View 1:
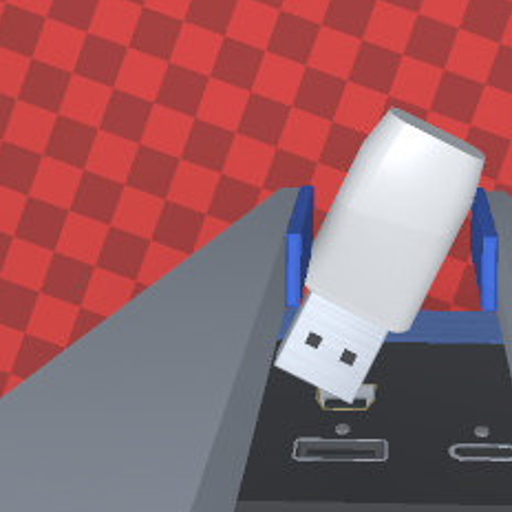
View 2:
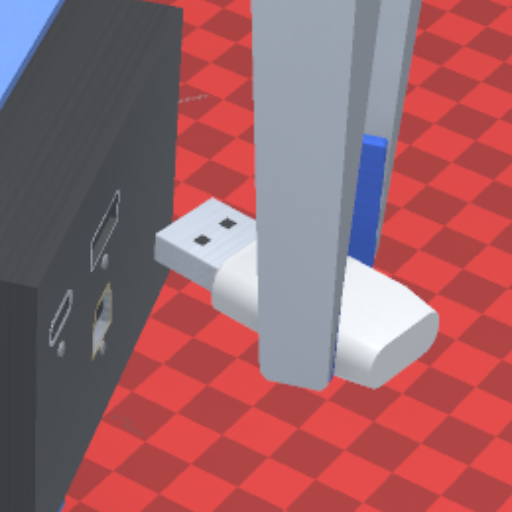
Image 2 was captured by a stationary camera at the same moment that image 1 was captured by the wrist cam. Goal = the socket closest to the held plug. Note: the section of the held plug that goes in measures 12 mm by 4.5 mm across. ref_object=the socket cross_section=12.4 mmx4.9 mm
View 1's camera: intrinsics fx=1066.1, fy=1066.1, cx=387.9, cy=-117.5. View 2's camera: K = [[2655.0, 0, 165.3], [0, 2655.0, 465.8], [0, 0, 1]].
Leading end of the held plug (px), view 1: [313, 378]
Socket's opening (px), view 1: [340, 449]
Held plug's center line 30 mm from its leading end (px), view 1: [410, 186]
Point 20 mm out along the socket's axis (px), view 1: [342, 306]
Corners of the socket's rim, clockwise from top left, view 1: [297, 439], [385, 441], [384, 460], [294, 458]
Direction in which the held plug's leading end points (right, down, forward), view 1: [-0.45, 0.89, 0.02]
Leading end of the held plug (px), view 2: [182, 228]
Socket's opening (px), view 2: [104, 230]
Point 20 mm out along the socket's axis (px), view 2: [246, 259]
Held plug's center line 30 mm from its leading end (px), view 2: [354, 322]
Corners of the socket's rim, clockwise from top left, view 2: [118, 190], [117, 219], [91, 271], [91, 242]
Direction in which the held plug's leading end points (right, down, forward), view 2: [-0.75, -0.46, 0.48]
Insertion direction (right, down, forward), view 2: [-0.96, -0.21, 0.18]
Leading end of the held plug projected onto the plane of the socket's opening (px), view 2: [112, 213]
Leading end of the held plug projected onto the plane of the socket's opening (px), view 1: [312, 449]
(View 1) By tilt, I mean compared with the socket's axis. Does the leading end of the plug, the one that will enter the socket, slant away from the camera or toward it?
away
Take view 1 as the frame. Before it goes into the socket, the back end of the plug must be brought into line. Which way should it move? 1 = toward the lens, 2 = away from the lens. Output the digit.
2
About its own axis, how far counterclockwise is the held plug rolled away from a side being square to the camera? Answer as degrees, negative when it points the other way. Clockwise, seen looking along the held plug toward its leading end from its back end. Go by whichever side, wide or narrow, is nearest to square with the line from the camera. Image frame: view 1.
+8
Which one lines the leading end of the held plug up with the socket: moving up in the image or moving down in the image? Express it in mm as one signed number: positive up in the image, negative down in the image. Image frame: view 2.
-2
